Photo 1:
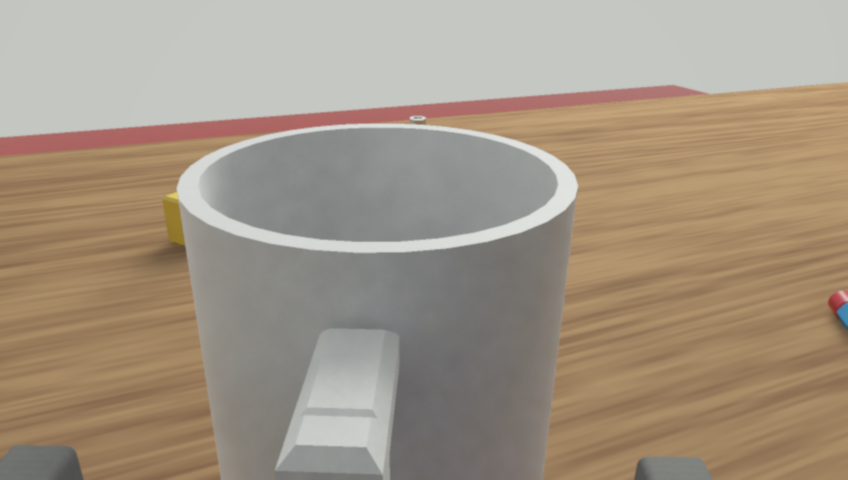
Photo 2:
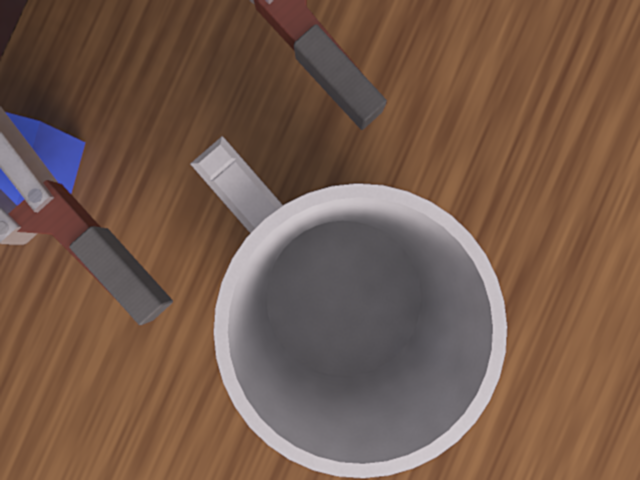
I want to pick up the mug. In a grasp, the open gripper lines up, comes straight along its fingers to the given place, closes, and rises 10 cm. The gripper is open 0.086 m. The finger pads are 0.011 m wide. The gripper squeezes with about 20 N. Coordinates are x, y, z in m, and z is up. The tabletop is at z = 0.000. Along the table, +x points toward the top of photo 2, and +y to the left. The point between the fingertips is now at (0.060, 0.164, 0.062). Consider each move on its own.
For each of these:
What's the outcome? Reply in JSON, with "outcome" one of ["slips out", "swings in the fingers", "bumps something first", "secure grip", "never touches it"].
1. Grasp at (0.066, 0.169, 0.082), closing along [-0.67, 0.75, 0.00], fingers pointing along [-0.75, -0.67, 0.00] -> {"outcome": "secure grip"}
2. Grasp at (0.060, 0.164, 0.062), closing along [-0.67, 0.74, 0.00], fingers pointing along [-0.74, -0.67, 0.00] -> {"outcome": "secure grip"}
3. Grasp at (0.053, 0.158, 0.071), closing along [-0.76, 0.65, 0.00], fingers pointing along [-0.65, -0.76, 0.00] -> {"outcome": "secure grip"}
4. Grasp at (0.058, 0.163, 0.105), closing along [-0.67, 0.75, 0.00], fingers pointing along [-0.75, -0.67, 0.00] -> {"outcome": "never touches it"}
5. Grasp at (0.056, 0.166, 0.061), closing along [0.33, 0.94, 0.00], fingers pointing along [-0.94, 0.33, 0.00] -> {"outcome": "bumps something first"}
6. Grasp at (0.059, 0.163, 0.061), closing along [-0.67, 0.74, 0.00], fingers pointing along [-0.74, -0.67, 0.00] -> {"outcome": "secure grip"}
